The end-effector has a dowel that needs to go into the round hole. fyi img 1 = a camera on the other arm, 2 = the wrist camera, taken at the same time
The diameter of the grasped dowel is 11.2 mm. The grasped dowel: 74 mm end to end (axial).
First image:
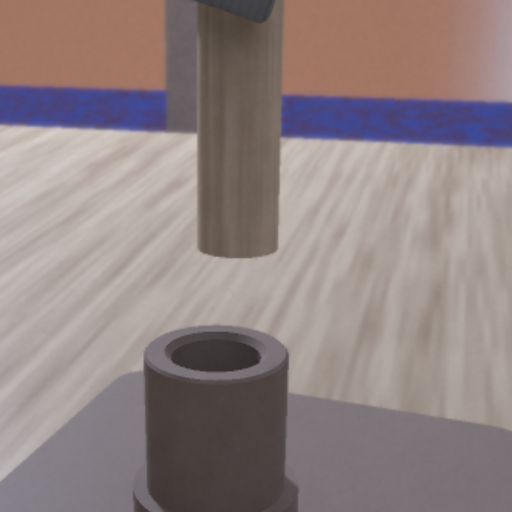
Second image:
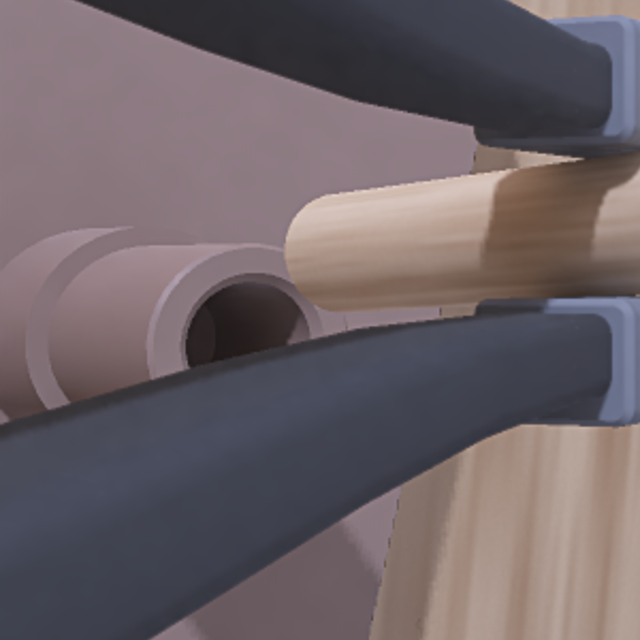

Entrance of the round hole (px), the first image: (216, 350)
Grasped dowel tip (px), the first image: (237, 247)
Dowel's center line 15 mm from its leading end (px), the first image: (238, 138)
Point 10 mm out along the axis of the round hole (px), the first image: (216, 280)
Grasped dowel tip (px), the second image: (343, 253)
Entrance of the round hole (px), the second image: (255, 344)
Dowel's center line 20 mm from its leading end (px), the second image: (472, 240)
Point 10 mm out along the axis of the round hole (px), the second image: (311, 347)
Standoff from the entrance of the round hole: 11.9 mm
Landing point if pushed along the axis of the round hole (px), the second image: (274, 254)
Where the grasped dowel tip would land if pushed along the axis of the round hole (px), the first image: (236, 327)
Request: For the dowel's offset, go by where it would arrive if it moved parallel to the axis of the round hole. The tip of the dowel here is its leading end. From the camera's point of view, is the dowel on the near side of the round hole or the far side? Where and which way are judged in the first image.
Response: The far side.
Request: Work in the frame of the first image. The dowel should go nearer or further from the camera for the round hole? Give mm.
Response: Nearer, 8.5 mm.
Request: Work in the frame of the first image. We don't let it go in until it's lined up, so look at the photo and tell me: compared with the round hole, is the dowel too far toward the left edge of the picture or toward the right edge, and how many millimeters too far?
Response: Toward the right edge, 2.9 mm
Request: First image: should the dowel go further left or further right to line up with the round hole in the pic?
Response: further left
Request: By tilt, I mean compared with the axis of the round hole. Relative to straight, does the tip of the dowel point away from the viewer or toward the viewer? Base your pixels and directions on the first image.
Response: toward
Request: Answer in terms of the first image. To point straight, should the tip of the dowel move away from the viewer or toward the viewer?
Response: away
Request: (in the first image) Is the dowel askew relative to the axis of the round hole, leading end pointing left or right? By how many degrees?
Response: 0°
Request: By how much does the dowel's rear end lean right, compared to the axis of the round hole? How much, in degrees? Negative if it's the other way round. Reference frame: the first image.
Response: 0
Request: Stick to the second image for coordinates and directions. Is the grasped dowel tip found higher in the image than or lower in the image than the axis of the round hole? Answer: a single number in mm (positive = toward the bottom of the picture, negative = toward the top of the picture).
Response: -8.9
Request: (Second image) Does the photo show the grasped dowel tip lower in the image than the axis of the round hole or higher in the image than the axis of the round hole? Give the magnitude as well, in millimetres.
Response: 8.9 mm higher
